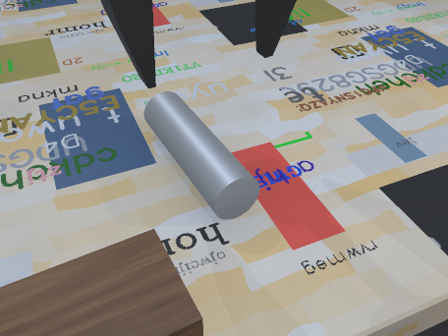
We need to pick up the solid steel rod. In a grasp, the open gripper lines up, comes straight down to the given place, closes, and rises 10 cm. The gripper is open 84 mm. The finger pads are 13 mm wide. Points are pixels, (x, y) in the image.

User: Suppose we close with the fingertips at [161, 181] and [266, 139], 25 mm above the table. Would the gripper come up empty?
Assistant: Yes.
